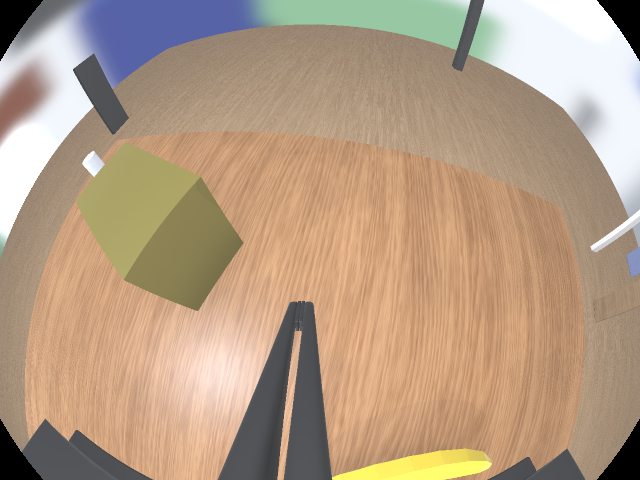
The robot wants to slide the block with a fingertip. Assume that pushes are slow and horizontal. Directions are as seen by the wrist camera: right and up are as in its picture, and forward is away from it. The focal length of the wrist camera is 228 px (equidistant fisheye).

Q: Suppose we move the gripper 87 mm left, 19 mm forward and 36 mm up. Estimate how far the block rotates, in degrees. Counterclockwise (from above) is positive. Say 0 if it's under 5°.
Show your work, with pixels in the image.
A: The push goes from (301, 305) to (173, 234).
In the image, it goes mostly left.
The center of mass is at (151, 221).
The push's line passes through the center of mass.
Pushing left, through the center of mass, slides it with almost no turn.
Answer: 0

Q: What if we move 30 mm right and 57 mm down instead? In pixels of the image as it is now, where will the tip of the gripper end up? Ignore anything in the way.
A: (355, 394)

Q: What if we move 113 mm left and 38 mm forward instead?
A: (164, 281)

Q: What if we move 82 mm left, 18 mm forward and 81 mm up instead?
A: (182, 166)
